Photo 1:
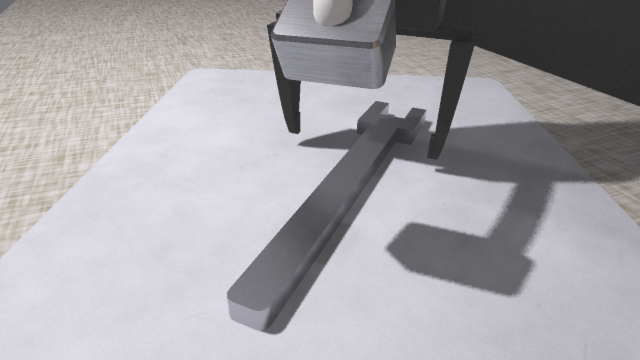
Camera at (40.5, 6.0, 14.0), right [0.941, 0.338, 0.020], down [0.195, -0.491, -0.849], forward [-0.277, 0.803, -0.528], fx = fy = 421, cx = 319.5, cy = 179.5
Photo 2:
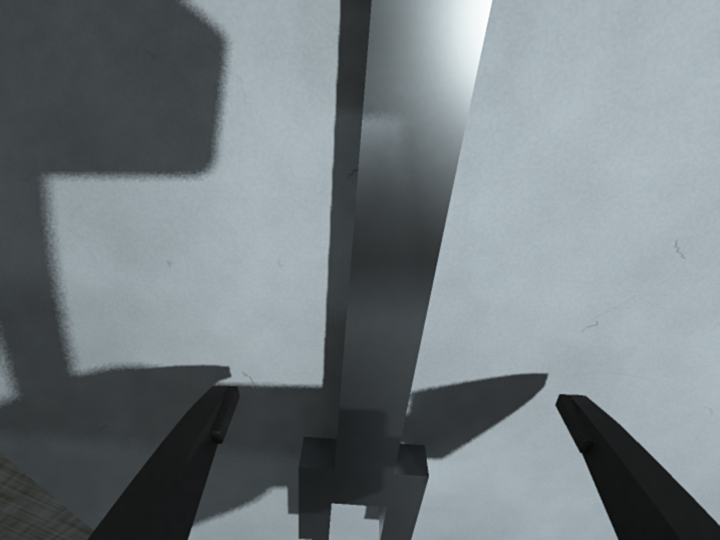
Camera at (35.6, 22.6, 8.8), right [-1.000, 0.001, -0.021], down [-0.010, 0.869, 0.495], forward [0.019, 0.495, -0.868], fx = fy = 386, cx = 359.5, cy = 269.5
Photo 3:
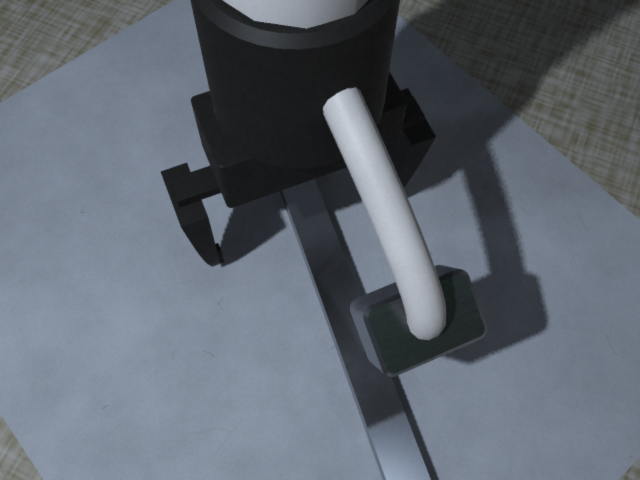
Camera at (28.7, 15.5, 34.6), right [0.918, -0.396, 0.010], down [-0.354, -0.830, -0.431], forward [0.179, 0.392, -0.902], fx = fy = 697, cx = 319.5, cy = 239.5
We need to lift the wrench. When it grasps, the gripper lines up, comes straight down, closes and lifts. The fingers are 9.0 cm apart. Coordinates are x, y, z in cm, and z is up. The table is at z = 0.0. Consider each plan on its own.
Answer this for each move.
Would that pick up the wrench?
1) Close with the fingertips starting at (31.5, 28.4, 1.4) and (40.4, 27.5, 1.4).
No.
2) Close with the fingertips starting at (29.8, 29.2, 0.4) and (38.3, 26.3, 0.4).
Yes.
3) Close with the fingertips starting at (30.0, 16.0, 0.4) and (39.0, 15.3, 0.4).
No.
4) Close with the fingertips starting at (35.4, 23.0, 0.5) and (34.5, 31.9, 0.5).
No.
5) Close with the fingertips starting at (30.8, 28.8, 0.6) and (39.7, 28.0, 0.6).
Yes.
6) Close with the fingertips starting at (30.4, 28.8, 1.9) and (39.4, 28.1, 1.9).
No.
